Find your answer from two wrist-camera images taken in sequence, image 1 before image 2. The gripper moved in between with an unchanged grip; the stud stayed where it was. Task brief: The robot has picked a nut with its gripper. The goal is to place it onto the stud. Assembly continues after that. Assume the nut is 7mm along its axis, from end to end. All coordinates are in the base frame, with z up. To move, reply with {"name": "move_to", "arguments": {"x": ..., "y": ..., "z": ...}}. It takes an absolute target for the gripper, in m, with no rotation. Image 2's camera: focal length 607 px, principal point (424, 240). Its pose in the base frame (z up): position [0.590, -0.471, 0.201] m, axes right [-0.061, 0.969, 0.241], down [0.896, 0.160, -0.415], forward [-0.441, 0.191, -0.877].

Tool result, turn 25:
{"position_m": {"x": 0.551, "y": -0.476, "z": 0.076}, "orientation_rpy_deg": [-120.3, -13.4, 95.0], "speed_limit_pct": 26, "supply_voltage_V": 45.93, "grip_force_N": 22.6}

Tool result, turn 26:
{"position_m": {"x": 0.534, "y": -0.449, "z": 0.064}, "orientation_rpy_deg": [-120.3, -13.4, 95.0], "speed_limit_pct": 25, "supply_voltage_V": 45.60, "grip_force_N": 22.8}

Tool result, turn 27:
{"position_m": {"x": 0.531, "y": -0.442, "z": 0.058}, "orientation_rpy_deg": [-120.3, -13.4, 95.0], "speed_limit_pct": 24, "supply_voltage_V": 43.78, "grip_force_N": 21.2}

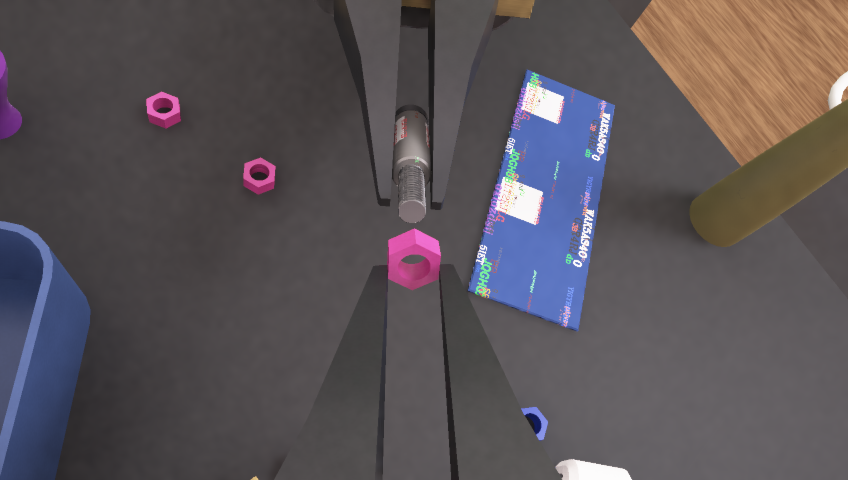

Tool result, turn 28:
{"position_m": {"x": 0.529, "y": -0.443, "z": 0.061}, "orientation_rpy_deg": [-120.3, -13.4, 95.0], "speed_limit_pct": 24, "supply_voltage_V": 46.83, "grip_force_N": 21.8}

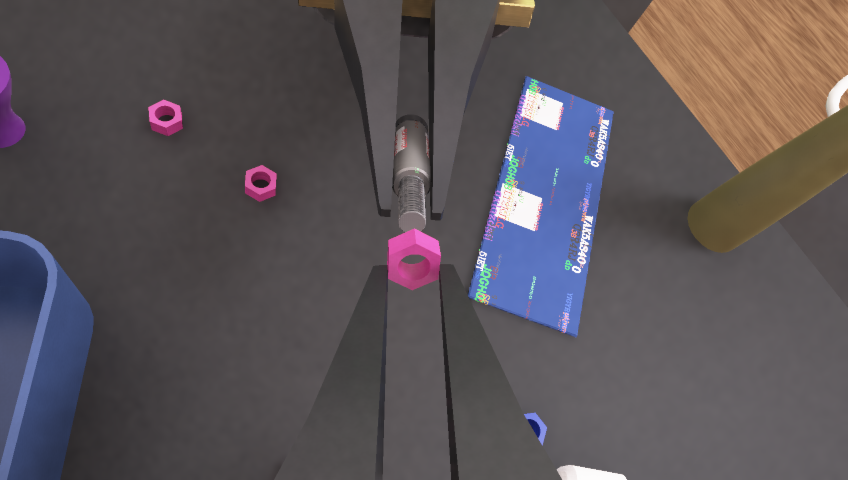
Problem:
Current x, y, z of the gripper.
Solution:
{"x": 0.529, "y": -0.443, "z": 0.061}
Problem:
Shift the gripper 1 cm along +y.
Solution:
{"name": "move_to", "arguments": {"x": 0.529, "y": -0.433, "z": 0.061}}
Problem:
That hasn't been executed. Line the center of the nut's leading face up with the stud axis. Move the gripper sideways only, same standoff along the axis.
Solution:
{"name": "move_to", "arguments": {"x": 0.529, "y": -0.443, "z": 0.061}}
